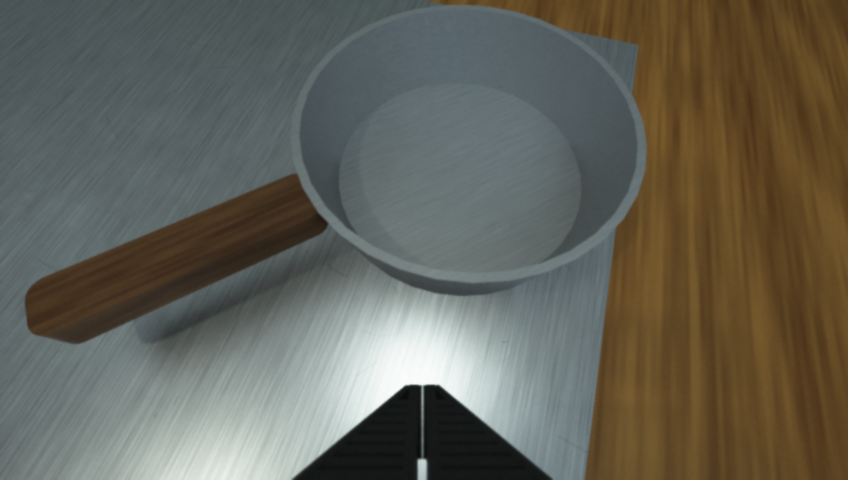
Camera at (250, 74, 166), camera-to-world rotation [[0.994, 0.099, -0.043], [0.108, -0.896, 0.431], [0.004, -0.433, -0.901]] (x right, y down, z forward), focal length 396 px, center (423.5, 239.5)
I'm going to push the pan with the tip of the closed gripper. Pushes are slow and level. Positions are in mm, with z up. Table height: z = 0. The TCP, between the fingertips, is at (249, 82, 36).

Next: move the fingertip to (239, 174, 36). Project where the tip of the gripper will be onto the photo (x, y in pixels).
(422, 155)

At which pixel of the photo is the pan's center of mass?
(448, 164)

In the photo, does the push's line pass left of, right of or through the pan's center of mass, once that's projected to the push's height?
Left of it

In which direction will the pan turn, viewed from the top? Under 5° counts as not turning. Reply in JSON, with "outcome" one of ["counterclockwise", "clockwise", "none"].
{"outcome": "clockwise"}

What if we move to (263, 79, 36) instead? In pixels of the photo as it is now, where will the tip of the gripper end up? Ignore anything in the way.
(465, 417)

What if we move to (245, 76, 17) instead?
(407, 420)
